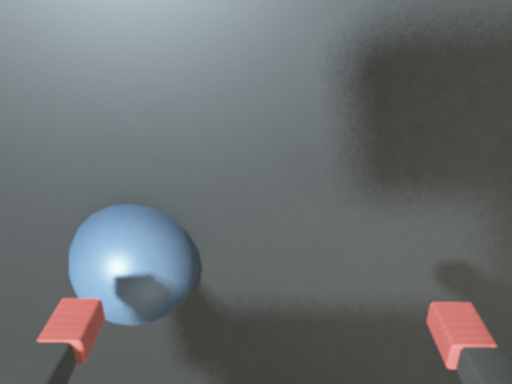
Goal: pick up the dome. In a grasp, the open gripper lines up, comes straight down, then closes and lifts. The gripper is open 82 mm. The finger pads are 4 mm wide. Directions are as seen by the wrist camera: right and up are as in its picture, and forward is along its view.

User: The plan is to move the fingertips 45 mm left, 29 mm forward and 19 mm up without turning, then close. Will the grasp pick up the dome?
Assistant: No.

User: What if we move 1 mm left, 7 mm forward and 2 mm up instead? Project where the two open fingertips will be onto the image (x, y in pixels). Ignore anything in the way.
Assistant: [110, 293] and [415, 296]
